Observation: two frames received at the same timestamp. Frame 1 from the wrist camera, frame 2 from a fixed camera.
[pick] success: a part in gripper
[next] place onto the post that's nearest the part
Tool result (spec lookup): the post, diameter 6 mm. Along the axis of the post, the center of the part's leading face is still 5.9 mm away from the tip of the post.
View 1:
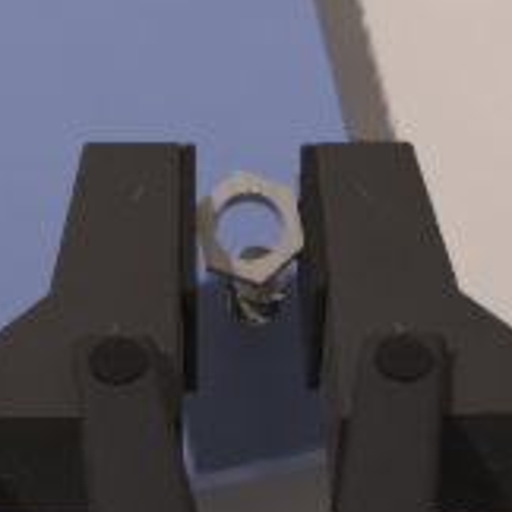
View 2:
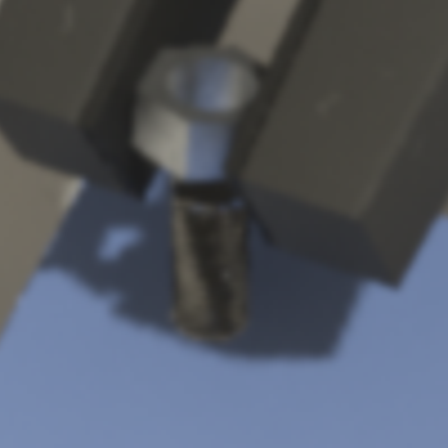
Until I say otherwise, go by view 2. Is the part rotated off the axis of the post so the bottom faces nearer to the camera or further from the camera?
Nearer

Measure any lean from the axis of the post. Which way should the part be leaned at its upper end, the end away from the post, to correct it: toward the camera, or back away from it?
Toward the camera

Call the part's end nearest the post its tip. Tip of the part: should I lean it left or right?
Right.

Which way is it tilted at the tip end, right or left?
left

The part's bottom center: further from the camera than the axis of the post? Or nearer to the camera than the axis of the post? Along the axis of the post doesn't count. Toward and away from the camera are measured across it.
Nearer

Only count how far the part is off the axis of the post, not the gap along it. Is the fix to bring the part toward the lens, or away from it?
Away from the lens, 2.6 mm.

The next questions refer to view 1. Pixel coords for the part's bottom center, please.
(249, 235)

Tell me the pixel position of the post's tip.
(258, 272)

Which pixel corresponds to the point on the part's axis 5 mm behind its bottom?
(249, 226)

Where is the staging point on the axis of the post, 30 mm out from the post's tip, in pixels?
(271, 187)

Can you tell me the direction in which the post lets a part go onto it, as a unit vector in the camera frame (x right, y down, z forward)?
[-0.03, 0.26, 0.97]

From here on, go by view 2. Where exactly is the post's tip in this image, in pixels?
(210, 183)

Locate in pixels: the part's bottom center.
(207, 142)

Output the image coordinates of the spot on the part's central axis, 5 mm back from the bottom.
(212, 85)

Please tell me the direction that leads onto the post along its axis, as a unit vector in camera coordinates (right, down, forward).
[0.01, 0.83, 0.56]

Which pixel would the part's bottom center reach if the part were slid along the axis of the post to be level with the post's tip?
(207, 205)

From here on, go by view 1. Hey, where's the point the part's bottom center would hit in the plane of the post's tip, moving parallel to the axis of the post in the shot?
(247, 249)

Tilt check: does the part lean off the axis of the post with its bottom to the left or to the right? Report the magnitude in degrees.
Right, 1.8°
